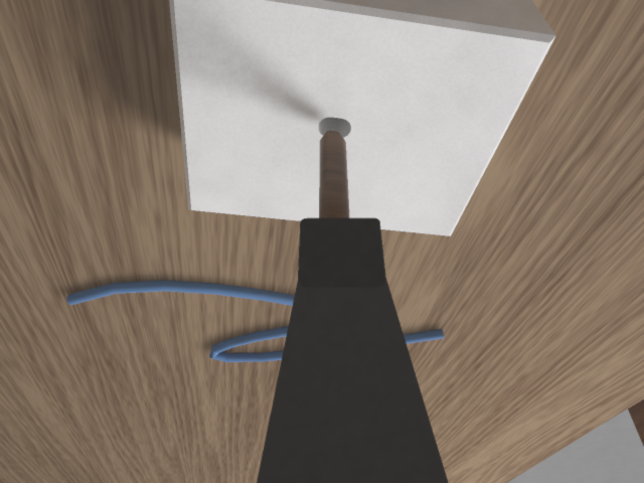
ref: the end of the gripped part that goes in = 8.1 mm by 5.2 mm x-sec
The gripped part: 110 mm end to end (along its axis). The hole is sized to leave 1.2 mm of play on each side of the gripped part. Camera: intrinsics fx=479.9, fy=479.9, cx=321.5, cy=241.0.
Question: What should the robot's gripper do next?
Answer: It's lined up and straight, so push it straight in.
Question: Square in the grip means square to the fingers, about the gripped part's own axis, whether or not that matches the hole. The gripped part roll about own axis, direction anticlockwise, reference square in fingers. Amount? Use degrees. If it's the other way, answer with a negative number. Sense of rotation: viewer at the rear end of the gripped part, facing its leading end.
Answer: -9
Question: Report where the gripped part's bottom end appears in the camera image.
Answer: (332, 135)
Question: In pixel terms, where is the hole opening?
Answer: (334, 127)
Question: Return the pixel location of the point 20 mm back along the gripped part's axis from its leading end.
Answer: (333, 178)
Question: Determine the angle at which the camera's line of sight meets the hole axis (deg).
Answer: 36
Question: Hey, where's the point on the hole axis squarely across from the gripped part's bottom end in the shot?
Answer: (334, 136)
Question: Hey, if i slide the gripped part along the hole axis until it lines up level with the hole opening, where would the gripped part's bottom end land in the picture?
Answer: (332, 126)
